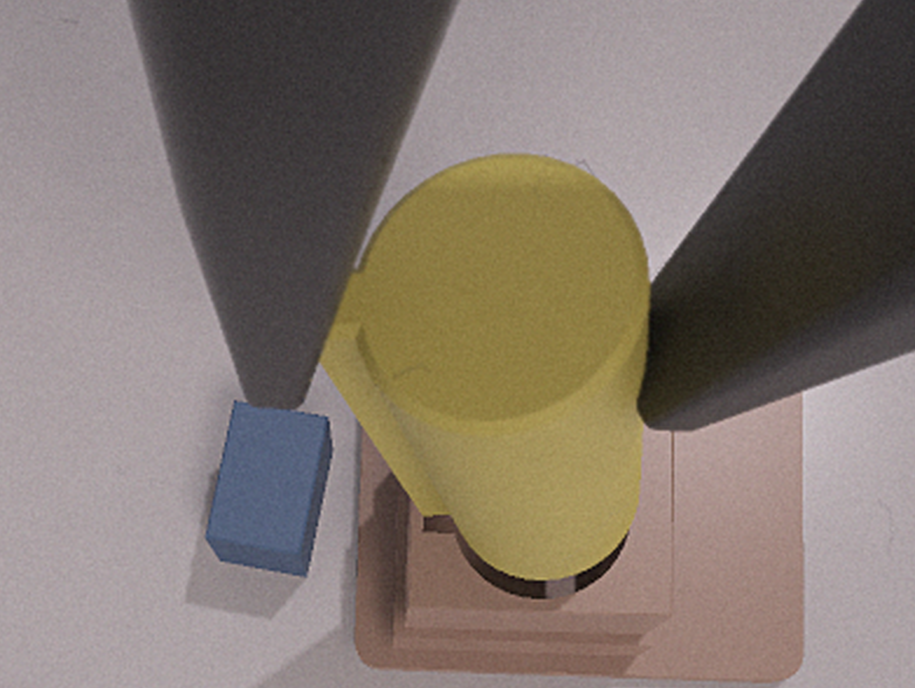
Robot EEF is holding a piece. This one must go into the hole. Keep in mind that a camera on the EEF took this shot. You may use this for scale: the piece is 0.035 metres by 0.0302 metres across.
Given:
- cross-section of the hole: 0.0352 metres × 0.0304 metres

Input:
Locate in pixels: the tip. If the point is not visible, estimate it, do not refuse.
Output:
[544, 491]

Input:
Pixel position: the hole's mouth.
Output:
[540, 512]

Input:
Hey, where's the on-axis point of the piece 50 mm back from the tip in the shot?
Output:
[521, 395]

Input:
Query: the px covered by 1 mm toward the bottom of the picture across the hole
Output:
5.7

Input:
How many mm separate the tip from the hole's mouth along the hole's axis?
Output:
Can't tell exactly from nearly end-on: about 0 to 16 mm. A look from the side would help.

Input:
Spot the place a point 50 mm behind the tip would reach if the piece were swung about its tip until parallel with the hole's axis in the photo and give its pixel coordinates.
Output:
[595, 395]

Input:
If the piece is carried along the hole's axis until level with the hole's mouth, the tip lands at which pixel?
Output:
[537, 504]

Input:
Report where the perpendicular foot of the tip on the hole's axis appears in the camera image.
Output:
[547, 499]

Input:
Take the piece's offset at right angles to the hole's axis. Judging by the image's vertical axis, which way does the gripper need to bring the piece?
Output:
Down

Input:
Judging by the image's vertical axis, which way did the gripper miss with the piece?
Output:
Up

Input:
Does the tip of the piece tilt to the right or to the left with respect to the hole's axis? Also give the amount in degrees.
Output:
Right, 11°

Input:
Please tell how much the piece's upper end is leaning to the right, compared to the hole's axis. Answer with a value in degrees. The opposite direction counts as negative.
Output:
-11

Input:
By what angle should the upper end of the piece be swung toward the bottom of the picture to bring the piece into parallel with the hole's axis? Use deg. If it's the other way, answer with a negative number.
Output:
1
